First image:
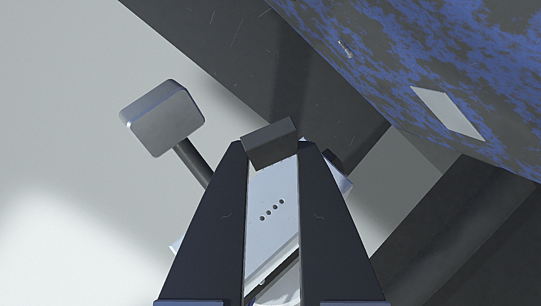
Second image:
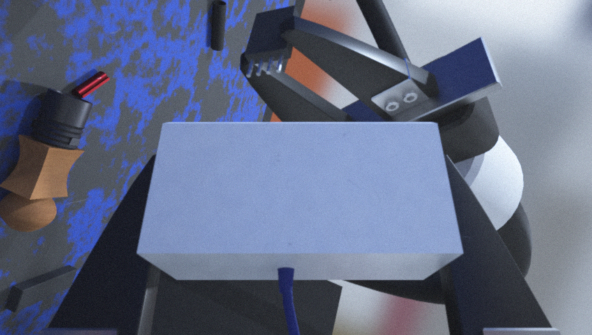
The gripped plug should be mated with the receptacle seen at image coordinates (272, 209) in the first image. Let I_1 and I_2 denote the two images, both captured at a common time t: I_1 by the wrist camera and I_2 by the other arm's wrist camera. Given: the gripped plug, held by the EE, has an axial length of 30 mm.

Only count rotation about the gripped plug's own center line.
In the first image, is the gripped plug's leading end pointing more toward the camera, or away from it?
Away
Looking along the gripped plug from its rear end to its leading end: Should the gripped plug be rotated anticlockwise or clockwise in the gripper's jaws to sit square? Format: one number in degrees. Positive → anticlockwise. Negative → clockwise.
-24
